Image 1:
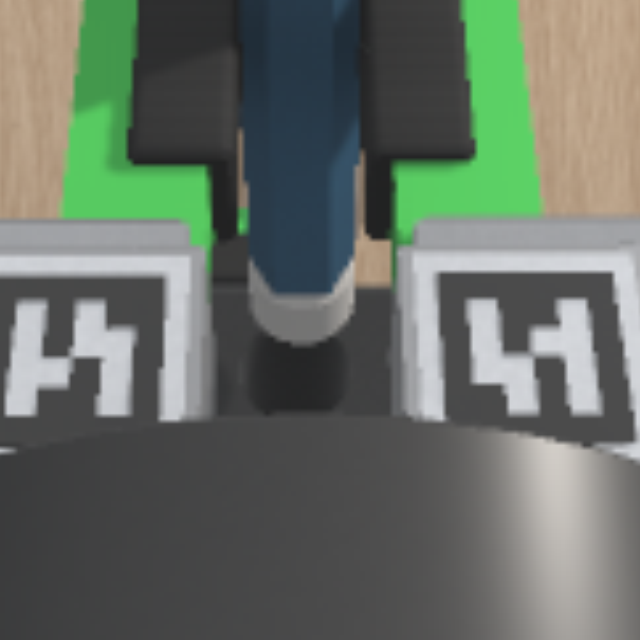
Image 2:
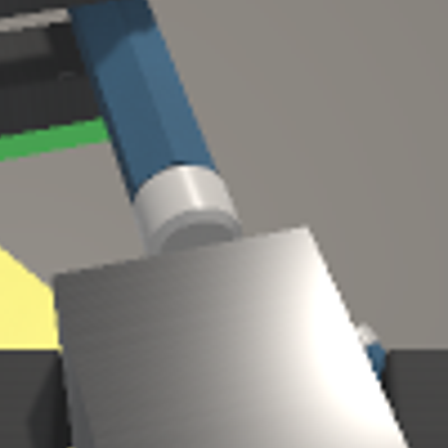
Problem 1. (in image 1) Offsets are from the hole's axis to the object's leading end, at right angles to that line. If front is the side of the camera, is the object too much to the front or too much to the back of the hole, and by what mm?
Too much to the back, 3 mm.
